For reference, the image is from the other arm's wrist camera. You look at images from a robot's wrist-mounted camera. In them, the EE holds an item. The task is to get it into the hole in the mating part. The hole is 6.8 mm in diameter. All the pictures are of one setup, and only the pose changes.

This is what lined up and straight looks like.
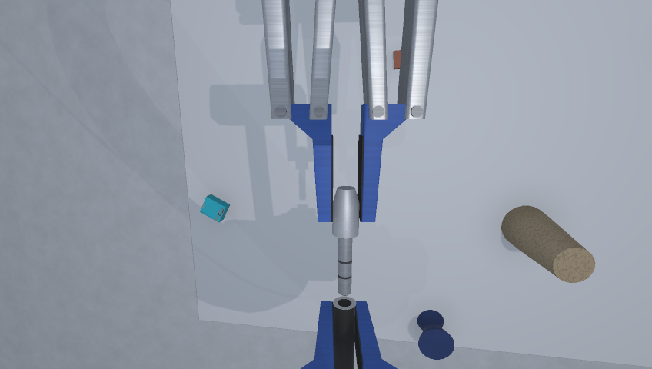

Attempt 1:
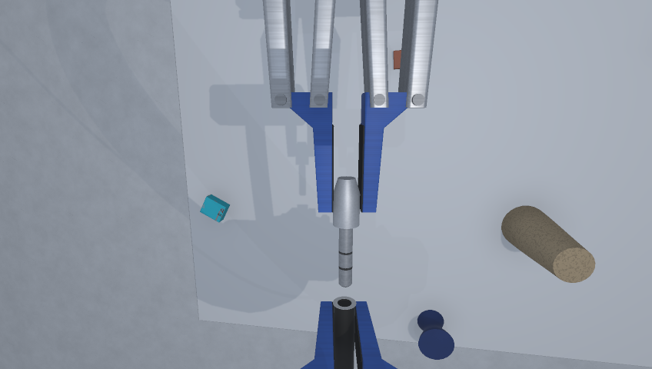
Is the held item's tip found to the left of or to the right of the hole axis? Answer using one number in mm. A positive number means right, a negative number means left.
0
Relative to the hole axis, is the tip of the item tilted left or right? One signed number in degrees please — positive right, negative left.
0
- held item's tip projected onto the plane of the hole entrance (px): [344, 302]

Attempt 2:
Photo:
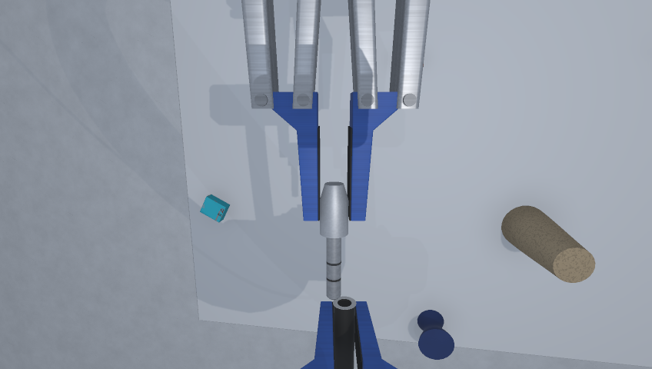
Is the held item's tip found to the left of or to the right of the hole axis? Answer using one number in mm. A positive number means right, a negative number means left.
-5
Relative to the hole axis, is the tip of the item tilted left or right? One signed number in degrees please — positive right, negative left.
0
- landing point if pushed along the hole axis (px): [333, 315]

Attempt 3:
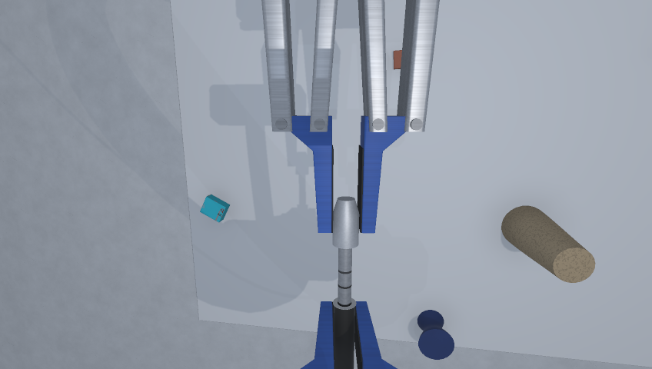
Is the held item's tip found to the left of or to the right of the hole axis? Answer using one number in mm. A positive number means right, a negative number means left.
0
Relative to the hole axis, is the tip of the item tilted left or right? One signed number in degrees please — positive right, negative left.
0
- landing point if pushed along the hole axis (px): [344, 302]

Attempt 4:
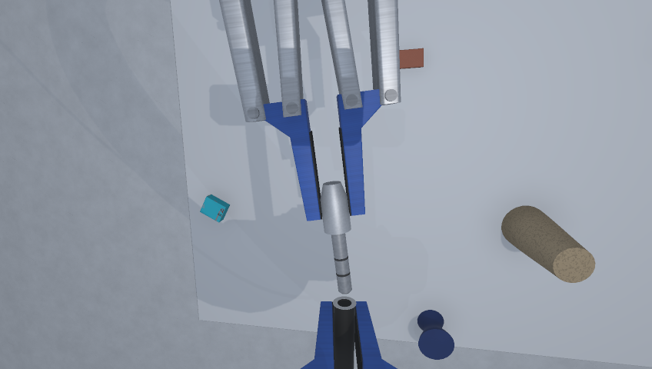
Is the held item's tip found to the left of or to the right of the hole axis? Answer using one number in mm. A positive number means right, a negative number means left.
0
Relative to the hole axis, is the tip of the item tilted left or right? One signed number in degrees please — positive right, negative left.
7
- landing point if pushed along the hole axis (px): [345, 307]

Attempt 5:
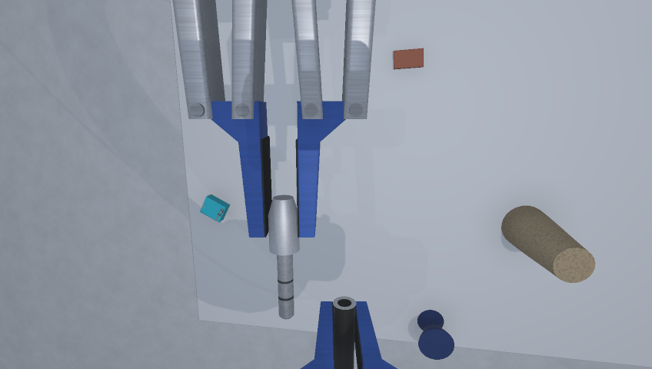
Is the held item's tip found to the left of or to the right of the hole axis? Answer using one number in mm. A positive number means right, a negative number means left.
-26
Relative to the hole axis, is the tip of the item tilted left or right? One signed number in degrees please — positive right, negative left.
0
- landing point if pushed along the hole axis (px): [286, 327]

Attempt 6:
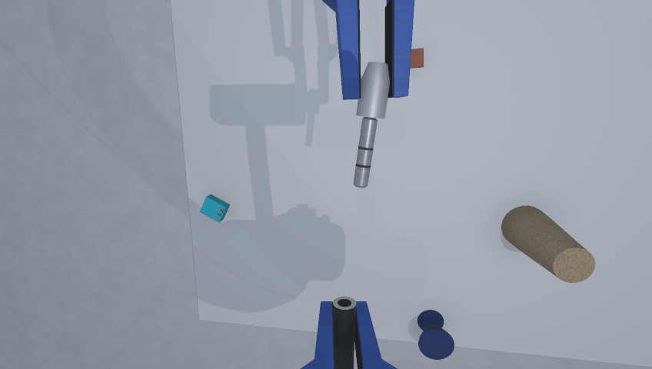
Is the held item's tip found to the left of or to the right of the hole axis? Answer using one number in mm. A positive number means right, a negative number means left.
6
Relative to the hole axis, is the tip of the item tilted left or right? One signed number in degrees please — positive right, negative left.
-7
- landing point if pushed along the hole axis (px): [357, 303]

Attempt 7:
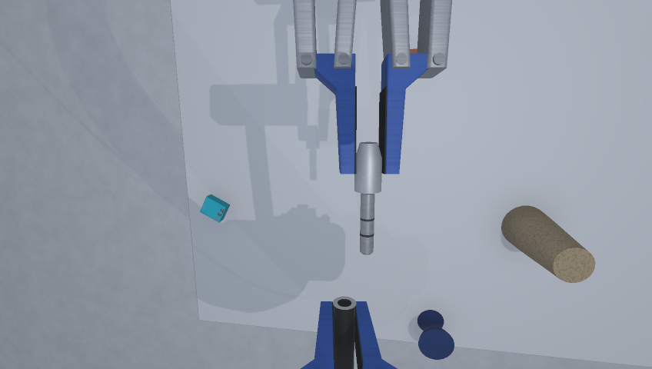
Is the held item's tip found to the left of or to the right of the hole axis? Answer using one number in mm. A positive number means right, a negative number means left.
10
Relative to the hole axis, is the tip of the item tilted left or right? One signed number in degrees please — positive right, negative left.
0
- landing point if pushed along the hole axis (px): [365, 300]
